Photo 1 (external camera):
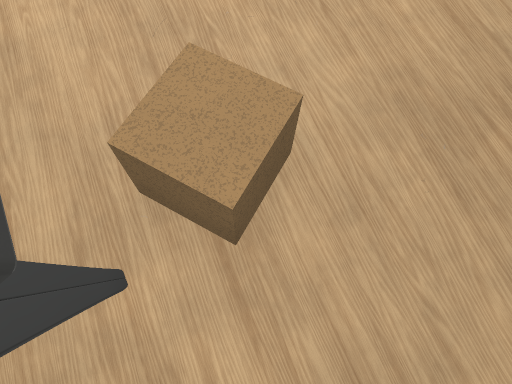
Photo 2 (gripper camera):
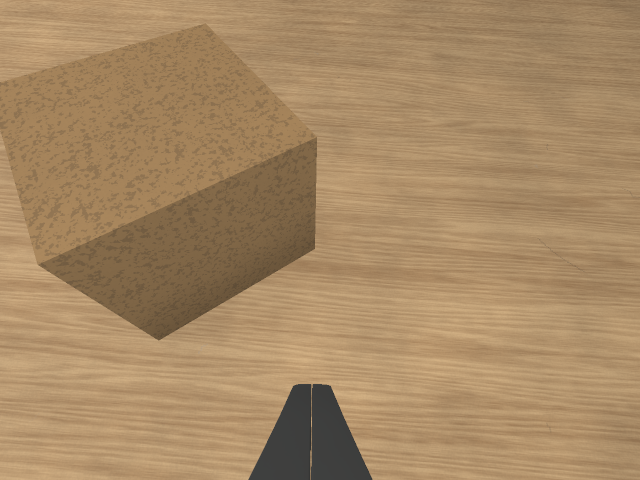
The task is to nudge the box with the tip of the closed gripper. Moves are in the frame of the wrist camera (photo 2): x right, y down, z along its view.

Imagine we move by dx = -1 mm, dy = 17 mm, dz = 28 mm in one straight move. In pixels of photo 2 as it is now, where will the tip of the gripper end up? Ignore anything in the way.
(311, 399)

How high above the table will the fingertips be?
10 mm

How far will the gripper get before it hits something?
All the way

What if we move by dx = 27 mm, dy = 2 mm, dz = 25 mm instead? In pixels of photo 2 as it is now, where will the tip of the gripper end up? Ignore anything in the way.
(375, 368)

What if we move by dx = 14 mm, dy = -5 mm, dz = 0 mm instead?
(353, 374)
